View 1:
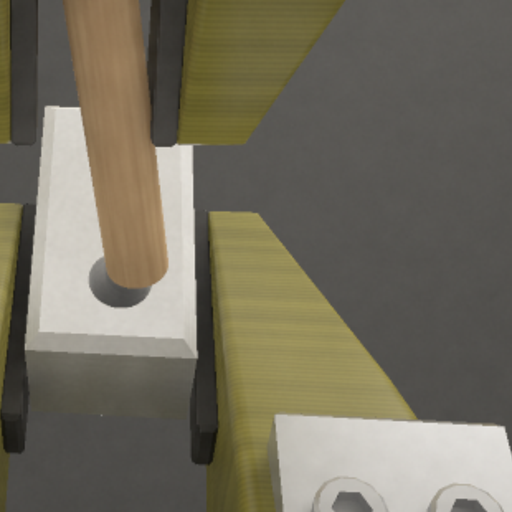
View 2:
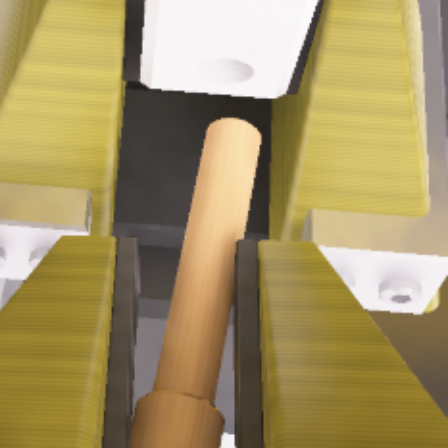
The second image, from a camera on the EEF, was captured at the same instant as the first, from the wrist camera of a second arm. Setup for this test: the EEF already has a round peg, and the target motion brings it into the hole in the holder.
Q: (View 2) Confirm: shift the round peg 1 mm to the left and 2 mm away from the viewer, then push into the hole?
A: Not yet. That move goes the wrong way. Swing the round peg's tail end 6° to the right and 14° away from the viewer, pivoting on its tip. Move the round peg 1 mm to the left and 2 mm toward the viewer. Then guide it straight in.
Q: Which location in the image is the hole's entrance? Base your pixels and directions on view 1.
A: (120, 279)
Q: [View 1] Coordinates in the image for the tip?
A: (137, 268)
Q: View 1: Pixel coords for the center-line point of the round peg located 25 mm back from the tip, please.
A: (106, 45)
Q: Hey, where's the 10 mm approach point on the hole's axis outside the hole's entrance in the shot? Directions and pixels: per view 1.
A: (122, 225)
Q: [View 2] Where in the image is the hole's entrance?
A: (224, 71)
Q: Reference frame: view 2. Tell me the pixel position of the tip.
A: (234, 132)
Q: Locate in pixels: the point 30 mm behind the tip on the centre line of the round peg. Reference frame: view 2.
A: (184, 392)
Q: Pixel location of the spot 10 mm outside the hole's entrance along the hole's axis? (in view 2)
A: (219, 160)
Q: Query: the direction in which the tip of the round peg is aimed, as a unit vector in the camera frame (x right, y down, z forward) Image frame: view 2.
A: [0.21, -0.79, 0.58]
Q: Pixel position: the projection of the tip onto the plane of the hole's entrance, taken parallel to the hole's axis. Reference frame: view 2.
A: (237, 80)
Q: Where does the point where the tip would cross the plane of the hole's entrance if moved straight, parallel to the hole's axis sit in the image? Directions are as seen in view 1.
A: (135, 299)
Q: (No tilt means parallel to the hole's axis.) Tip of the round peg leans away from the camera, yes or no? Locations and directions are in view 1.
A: No
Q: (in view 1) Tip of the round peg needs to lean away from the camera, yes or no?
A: Yes
